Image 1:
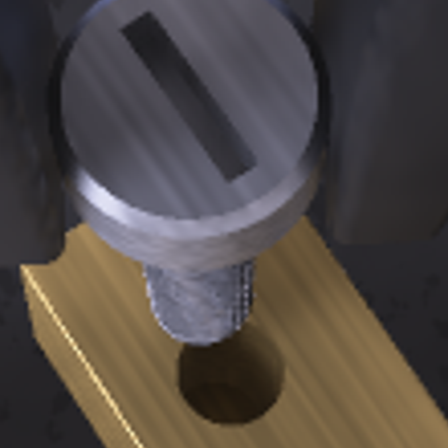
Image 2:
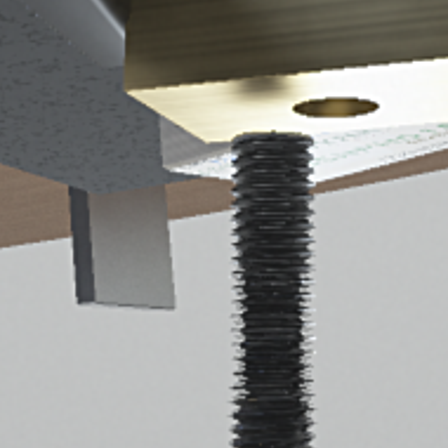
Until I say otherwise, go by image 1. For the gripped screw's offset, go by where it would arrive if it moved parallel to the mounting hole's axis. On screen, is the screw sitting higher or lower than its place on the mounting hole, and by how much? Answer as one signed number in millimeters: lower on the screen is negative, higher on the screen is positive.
+5.5 mm

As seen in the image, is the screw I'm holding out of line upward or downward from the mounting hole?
upward

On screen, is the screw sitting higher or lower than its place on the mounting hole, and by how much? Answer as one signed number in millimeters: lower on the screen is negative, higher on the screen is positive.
+5.5 mm

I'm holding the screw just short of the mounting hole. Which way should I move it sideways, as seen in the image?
Right.

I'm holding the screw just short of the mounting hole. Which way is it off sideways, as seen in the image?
Left.

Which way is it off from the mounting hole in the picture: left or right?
Left

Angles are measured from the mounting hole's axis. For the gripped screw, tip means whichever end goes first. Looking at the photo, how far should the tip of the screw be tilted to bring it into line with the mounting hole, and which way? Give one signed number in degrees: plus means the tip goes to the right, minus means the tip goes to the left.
-3.0°

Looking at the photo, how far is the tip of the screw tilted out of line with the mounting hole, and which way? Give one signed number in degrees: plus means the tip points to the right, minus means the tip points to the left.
3.0°

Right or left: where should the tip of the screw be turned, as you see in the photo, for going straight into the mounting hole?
left
